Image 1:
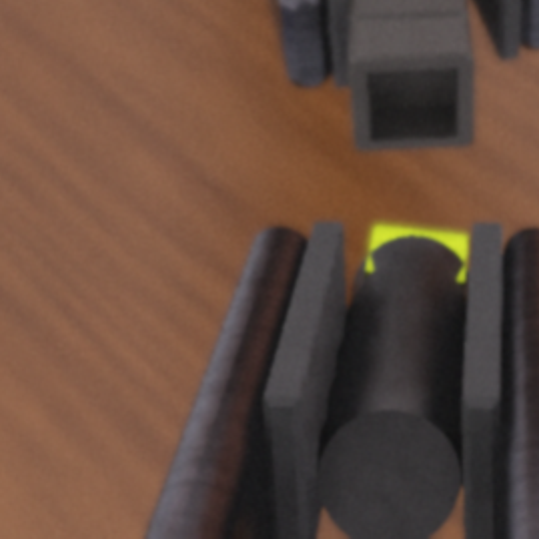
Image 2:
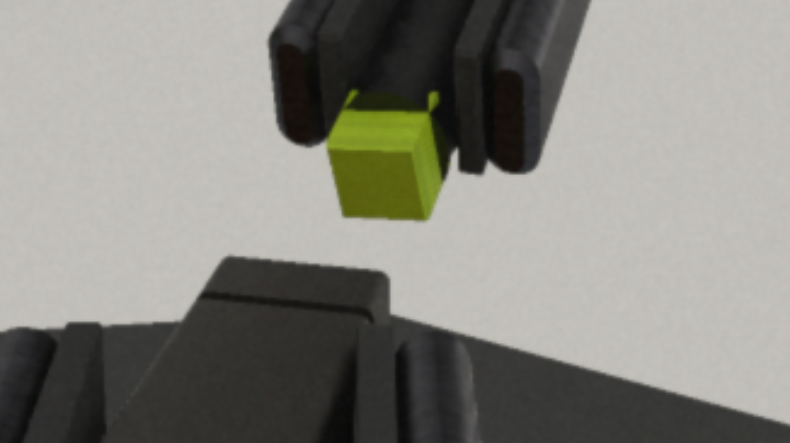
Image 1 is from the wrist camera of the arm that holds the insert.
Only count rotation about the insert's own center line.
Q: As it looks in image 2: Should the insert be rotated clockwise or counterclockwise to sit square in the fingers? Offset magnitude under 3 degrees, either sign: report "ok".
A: clockwise
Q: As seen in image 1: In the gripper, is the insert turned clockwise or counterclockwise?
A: clockwise
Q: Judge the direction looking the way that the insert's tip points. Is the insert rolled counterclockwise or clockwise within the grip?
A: clockwise
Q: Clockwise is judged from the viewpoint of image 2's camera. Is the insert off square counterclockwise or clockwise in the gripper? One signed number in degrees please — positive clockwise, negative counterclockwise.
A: -7
